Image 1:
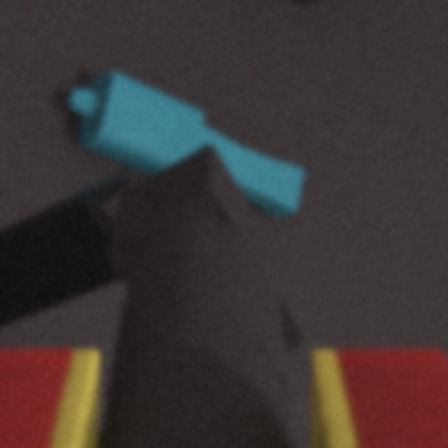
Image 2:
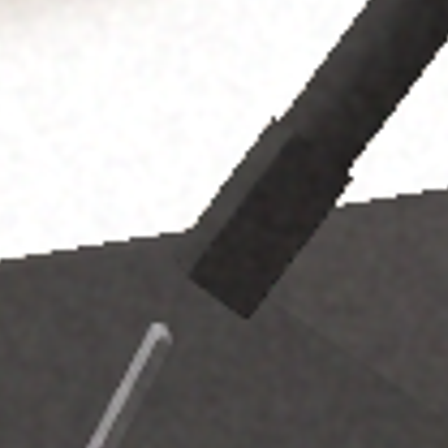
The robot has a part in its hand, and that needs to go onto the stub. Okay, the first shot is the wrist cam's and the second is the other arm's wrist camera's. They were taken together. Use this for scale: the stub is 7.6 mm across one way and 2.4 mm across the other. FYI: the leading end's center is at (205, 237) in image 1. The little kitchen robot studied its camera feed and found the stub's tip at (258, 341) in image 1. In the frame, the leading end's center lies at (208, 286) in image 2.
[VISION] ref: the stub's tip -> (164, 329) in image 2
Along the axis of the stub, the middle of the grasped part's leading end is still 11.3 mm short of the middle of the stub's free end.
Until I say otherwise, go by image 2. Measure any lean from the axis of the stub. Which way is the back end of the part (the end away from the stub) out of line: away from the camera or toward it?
Away from the camera
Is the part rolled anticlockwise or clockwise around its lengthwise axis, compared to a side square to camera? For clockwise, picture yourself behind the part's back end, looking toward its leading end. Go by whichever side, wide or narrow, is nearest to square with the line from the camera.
anticlockwise
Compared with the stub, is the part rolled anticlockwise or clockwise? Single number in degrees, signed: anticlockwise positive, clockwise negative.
0
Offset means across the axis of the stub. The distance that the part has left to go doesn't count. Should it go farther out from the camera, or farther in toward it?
Farther out from the camera, 13.7 mm.
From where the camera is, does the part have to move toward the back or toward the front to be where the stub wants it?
back
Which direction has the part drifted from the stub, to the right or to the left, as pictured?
It has drifted to the right.
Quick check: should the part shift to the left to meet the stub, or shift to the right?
It should shift to the left.
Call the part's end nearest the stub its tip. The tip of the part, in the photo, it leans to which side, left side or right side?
left
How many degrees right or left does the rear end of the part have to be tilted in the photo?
9° left.
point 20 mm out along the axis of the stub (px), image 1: (288, 369)
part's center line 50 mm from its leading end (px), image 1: (204, 382)
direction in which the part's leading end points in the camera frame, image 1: [-0.06, -0.14, 0.99]
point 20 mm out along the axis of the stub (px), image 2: (226, 211)
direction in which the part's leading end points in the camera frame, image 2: [-0.60, 0.77, 0.19]
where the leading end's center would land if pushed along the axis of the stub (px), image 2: (171, 356)
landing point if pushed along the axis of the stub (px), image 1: (193, 227)
